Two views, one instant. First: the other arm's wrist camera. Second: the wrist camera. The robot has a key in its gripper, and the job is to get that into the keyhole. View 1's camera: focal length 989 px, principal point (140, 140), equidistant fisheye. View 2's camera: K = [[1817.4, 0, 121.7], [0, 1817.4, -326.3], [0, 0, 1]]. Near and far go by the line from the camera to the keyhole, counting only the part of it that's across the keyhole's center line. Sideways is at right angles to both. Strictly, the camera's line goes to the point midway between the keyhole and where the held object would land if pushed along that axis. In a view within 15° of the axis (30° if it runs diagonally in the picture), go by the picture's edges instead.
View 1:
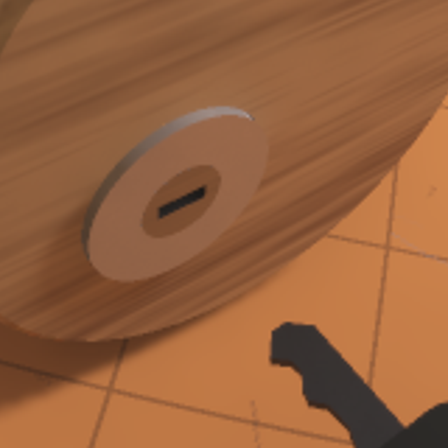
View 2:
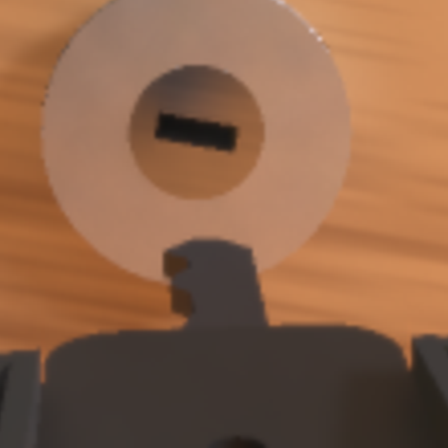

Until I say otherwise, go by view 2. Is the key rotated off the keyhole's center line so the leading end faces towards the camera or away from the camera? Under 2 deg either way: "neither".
neither
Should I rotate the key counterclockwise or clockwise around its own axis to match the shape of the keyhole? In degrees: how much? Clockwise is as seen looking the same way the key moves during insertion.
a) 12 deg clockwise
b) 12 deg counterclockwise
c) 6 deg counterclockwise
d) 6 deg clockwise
a
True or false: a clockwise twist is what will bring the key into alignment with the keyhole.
True
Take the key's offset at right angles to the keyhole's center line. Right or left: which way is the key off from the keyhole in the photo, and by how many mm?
Left, 0.9 mm
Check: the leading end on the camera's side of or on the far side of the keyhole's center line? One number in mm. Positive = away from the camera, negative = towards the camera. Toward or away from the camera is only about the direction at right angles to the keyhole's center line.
4.2
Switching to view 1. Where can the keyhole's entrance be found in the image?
(181, 202)
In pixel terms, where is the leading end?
(278, 330)
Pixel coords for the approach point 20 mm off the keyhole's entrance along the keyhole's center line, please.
(264, 297)
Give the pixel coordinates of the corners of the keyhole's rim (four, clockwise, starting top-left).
(158, 207), (205, 184), (204, 196), (157, 219)
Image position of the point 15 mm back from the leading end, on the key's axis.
(346, 408)
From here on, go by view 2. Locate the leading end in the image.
(205, 251)
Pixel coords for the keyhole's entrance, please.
(196, 132)
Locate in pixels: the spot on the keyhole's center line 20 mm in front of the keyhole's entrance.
(206, 191)
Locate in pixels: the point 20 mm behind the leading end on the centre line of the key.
(217, 336)
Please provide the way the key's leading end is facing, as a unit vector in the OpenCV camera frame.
[0.00, -0.02, 1.00]
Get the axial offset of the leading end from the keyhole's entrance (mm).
23.4
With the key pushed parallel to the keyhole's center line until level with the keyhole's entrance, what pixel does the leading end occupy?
(193, 174)
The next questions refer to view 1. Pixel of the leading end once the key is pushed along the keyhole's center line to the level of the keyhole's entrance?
(182, 219)
